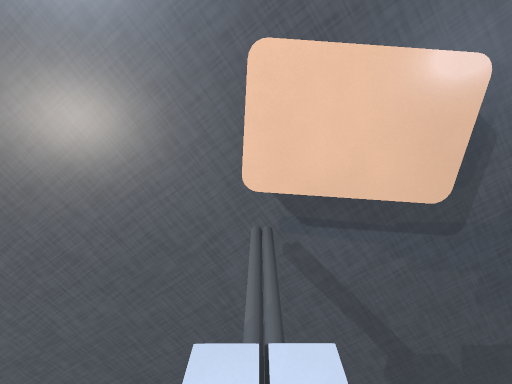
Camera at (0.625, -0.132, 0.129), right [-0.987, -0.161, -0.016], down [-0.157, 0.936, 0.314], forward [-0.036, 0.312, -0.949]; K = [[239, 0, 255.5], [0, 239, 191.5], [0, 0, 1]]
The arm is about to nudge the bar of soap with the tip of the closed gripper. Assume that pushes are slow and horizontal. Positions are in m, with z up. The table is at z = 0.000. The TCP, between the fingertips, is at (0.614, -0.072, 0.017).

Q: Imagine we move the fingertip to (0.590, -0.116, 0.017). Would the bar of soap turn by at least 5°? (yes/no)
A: no
